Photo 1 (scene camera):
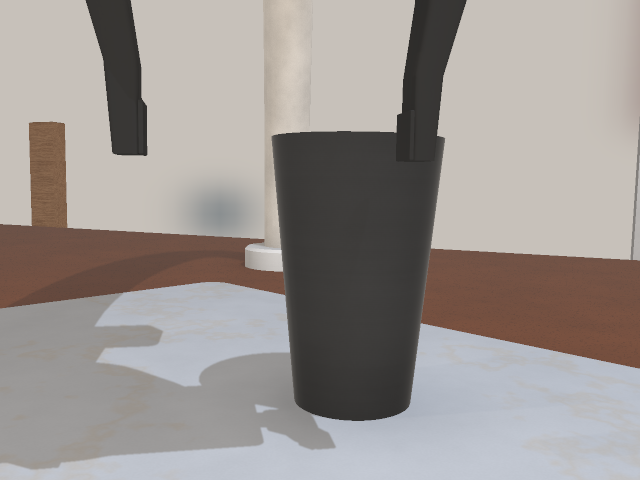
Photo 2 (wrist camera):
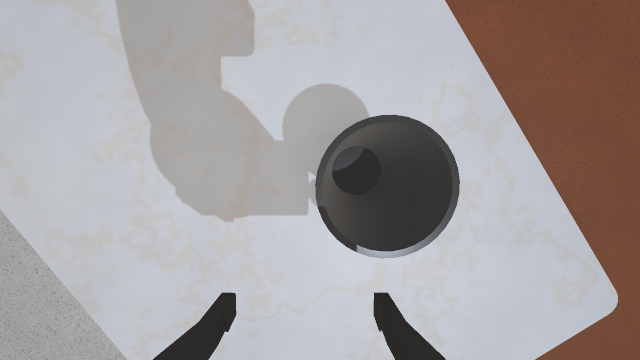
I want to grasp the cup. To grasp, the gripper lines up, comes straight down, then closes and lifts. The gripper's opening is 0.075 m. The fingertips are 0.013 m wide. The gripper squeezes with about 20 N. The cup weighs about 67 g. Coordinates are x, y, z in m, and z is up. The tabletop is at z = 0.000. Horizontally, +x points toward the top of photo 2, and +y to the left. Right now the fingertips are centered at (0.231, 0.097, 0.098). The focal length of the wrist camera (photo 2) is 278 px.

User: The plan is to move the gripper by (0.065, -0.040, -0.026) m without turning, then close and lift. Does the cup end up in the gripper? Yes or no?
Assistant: Yes
